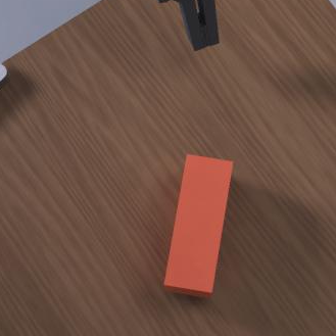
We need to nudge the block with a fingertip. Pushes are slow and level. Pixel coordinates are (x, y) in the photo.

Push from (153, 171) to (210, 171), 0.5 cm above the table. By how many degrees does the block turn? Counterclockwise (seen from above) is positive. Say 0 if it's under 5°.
-26
